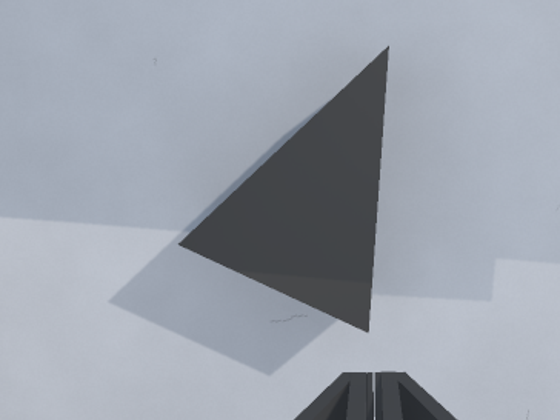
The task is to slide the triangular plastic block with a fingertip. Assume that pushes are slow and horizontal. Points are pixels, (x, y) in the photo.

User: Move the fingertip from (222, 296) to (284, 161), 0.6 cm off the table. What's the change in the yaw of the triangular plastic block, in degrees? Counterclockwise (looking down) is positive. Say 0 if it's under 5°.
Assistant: -33
